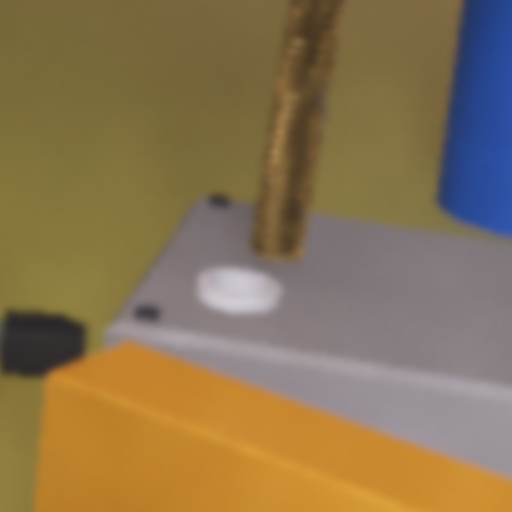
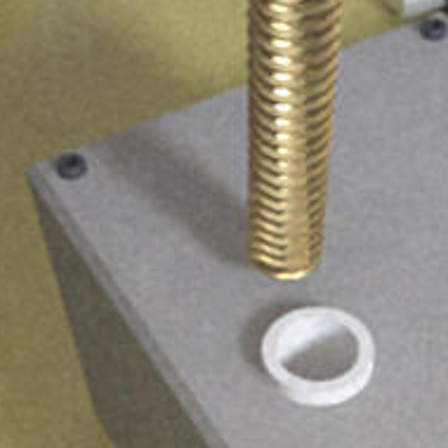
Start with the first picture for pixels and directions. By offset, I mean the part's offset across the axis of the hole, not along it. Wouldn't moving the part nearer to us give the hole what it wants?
Yes

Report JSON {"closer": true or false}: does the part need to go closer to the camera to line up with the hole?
{"closer": true}

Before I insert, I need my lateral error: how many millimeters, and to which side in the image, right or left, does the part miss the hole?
5.6 mm, right

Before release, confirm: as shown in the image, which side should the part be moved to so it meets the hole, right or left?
Left

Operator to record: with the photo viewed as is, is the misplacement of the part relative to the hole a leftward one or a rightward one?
Rightward

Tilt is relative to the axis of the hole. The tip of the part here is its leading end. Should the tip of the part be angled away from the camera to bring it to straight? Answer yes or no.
no

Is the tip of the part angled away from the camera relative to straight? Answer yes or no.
yes

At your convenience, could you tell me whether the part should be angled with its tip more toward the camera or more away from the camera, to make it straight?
Toward

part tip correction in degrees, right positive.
2
